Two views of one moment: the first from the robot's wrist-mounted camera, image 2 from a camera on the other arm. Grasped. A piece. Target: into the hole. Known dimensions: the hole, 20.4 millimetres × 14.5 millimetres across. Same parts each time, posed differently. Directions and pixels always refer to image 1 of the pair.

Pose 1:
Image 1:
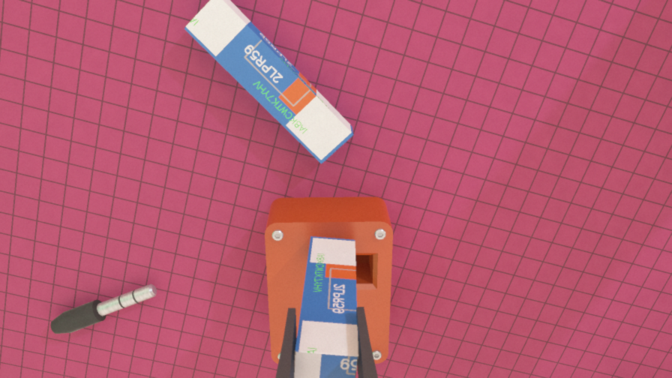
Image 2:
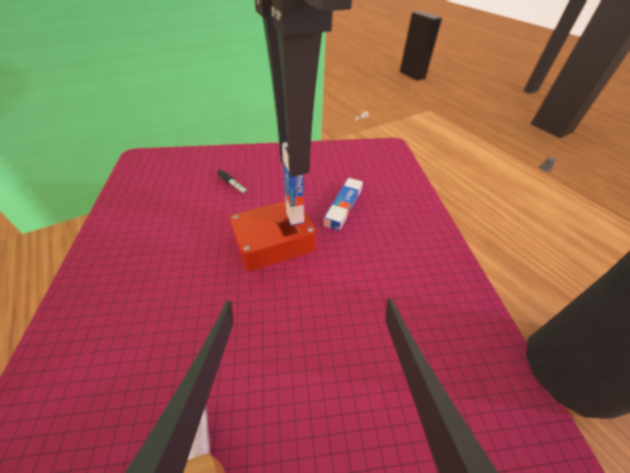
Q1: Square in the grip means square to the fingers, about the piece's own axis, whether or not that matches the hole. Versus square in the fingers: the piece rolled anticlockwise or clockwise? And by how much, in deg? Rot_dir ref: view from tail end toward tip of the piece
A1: 5° clockwise
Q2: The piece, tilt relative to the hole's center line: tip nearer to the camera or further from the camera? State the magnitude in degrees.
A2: 1° further
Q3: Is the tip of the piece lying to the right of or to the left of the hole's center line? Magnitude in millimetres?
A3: 7 mm left
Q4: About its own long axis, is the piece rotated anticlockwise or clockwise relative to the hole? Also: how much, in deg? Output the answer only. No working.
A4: 5° clockwise
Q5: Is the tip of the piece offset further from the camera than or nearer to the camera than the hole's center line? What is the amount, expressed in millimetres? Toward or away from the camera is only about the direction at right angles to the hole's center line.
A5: 11 mm nearer
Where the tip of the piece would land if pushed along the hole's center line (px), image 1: (331, 250)
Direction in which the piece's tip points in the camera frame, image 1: [0.02, -0.37, 0.93]

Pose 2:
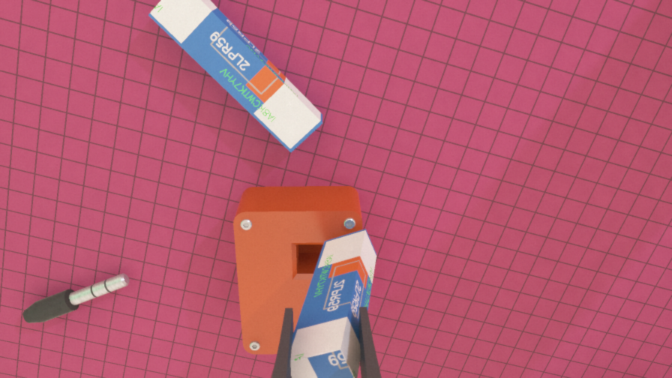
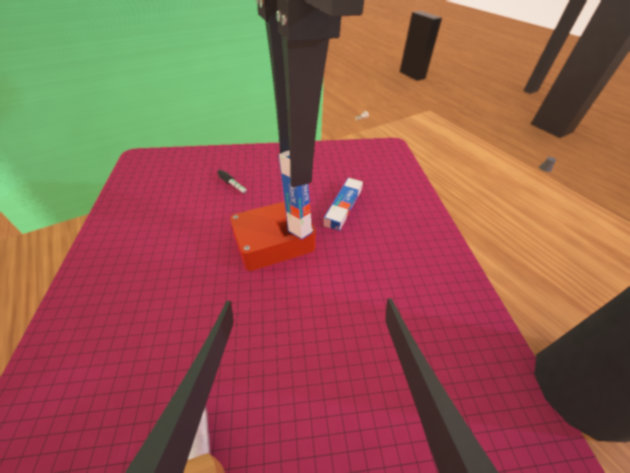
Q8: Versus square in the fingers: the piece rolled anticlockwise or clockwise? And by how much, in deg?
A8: 22° anticlockwise
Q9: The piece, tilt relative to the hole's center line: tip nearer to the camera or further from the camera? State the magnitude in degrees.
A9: 0°
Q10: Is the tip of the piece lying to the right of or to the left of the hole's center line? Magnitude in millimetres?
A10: 13 mm right
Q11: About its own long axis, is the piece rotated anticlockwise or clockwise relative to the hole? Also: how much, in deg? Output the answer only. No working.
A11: 22° anticlockwise
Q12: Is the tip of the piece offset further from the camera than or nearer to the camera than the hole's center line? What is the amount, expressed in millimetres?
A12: 7 mm nearer
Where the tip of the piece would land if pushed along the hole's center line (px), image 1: (350, 245)
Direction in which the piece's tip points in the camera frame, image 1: [0.14, -0.40, 0.91]

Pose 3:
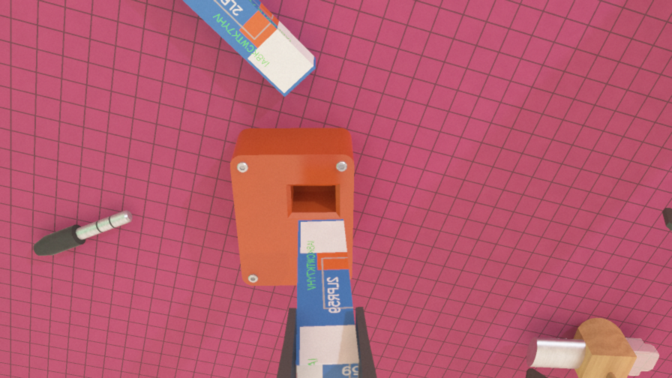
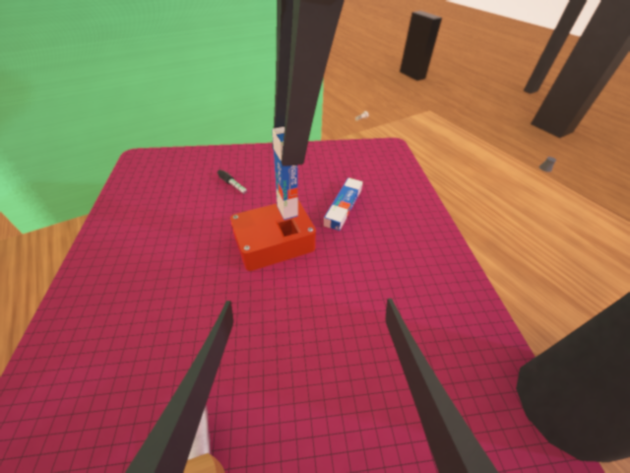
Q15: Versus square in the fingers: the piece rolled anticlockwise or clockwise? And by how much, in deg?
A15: 0°
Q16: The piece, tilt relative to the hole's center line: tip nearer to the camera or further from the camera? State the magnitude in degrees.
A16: 0°
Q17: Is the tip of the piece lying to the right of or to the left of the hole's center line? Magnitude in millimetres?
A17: 3 mm right
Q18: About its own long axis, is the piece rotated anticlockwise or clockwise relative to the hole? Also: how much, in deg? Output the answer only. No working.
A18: 0°
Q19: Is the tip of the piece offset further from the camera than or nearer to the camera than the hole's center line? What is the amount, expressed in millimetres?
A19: 1 mm further
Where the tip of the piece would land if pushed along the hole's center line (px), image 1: (321, 202)
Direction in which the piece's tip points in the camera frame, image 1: [-0.05, -0.51, 0.86]

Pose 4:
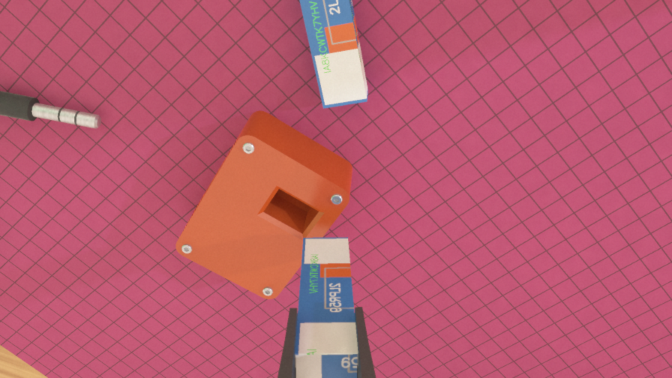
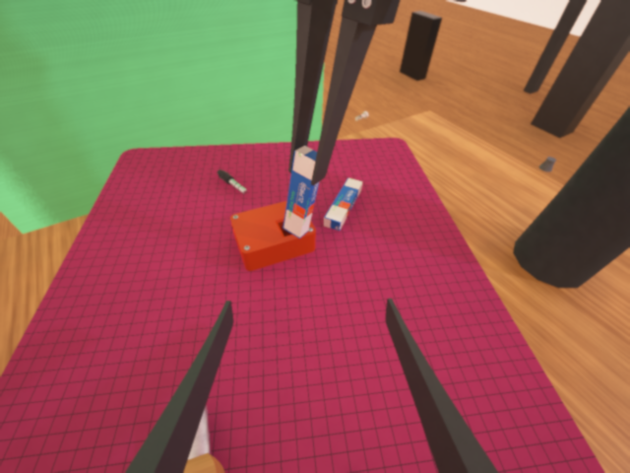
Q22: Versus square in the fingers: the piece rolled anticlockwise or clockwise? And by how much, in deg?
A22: 0°
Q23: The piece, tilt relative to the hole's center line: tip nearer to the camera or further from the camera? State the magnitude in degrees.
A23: 9° further
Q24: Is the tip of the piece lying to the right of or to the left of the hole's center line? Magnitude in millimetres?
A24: 18 mm right
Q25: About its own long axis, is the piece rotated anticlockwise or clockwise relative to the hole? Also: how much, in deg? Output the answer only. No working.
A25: 32° anticlockwise
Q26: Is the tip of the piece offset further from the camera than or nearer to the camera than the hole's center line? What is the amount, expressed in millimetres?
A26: 6 mm further
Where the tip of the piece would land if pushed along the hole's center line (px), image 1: (328, 233)
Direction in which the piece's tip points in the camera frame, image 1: [-0.02, -0.37, 0.93]

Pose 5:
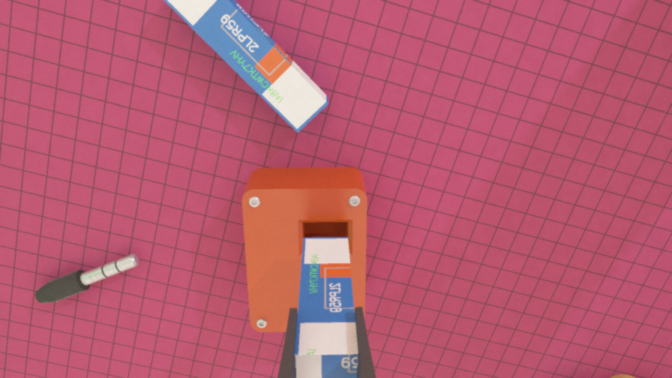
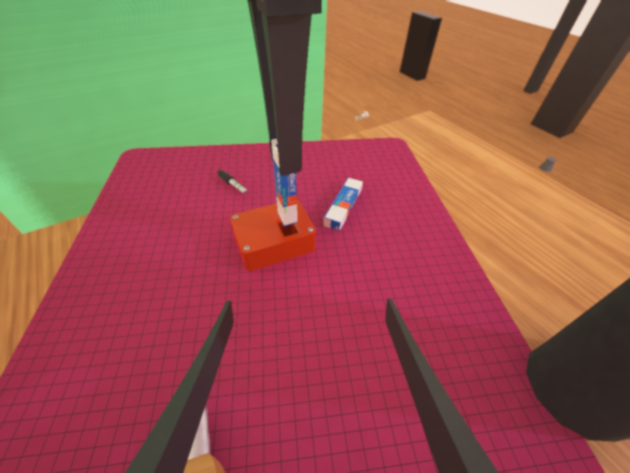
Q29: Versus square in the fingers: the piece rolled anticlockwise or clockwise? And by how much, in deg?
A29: 0°
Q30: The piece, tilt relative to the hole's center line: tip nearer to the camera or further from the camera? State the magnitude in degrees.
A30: 0°
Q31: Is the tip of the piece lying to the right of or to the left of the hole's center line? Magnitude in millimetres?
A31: 0 mm
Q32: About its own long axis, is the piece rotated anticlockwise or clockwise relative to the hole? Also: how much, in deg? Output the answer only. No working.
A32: 0°
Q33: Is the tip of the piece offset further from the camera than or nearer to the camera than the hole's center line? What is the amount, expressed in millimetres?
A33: 0 mm
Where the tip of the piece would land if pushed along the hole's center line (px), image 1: (325, 238)
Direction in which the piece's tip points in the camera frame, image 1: [-0.02, -0.37, 0.93]

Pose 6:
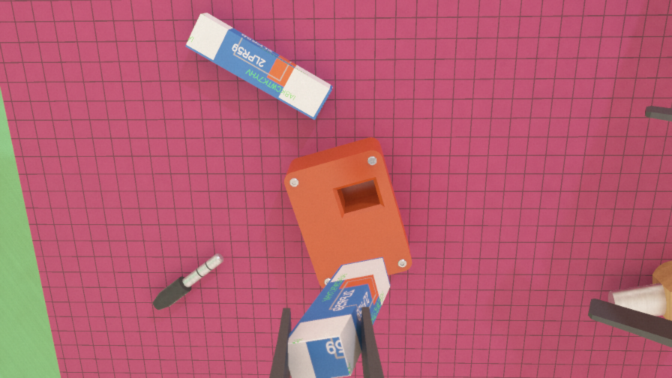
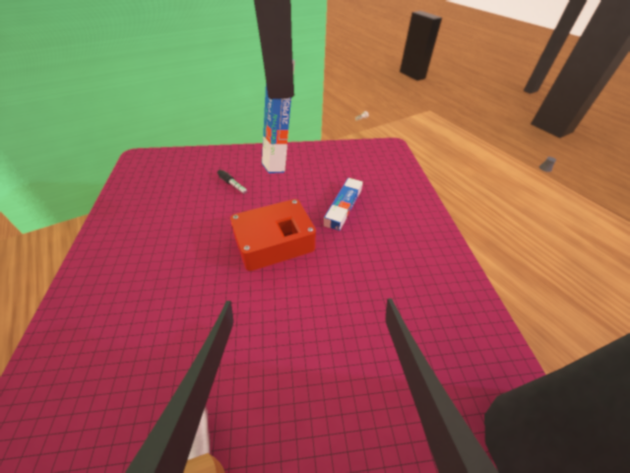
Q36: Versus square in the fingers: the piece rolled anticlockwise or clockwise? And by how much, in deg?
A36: 15° anticlockwise
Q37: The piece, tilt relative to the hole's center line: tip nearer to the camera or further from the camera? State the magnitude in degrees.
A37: 9° further
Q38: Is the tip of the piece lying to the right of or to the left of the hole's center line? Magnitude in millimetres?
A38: 3 mm right
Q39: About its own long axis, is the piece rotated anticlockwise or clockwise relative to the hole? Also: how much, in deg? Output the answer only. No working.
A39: 0°
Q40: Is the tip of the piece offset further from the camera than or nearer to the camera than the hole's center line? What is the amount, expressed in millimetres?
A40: 9 mm further
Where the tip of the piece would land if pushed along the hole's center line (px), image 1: (363, 214)
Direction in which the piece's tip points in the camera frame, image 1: [0.24, -0.19, 0.95]
